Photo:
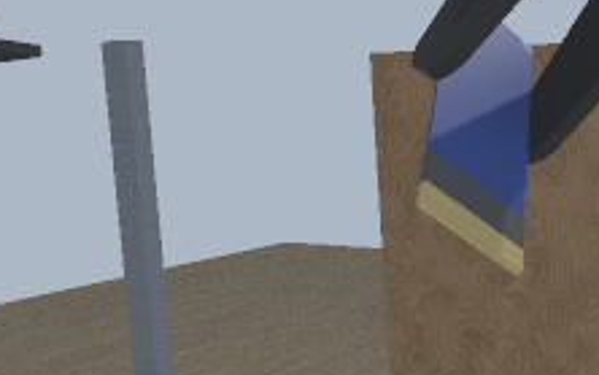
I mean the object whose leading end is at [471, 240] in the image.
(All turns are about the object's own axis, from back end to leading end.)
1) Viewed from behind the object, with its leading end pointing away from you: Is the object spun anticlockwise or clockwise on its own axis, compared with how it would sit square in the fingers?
clockwise
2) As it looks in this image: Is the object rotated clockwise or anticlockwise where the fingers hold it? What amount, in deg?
anticlockwise, 4 degrees
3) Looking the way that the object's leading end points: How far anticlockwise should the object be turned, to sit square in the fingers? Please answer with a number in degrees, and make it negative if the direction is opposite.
4
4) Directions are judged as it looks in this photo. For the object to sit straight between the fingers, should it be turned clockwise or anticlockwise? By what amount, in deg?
clockwise, 4 degrees
